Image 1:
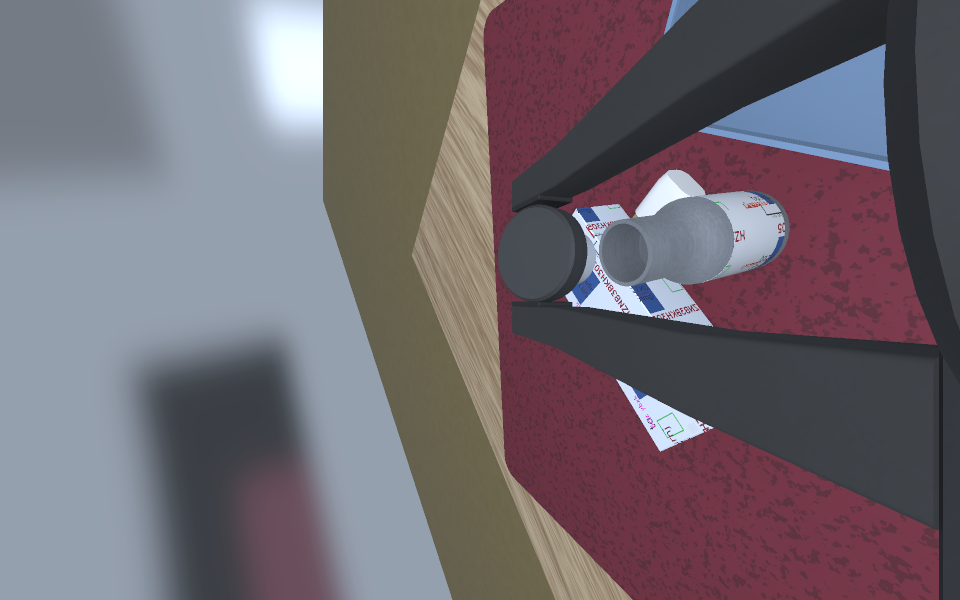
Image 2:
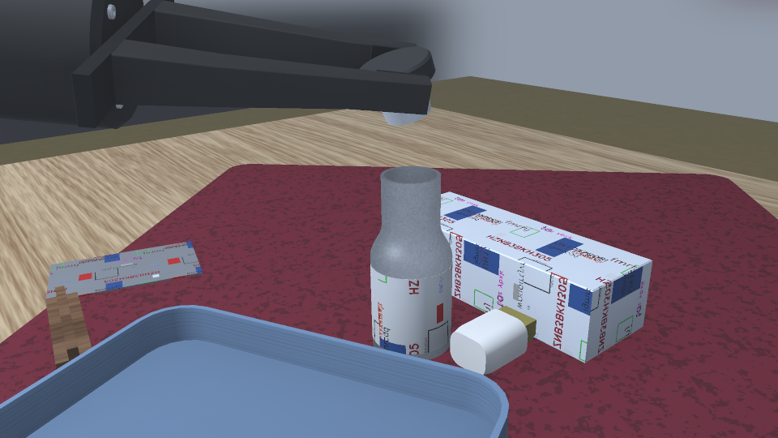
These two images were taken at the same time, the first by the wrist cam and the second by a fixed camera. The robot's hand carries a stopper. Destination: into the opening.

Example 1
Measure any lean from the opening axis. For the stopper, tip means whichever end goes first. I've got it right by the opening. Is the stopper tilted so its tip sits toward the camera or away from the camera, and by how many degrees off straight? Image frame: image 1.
Tip away from the camera, 17°

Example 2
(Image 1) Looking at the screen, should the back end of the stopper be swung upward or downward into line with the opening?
downward

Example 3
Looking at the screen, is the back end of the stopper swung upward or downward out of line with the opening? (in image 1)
upward

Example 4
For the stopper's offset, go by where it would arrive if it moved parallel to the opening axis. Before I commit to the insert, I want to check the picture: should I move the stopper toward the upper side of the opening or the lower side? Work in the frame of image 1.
Move it toward the lower side in the picture.

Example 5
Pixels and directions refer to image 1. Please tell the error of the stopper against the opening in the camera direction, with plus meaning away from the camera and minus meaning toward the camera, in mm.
-1 mm

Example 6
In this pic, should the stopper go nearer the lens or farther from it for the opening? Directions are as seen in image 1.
Farther

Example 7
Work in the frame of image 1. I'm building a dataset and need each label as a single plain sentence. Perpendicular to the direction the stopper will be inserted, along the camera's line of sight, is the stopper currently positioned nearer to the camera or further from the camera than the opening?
It is positioned nearer to the camera.
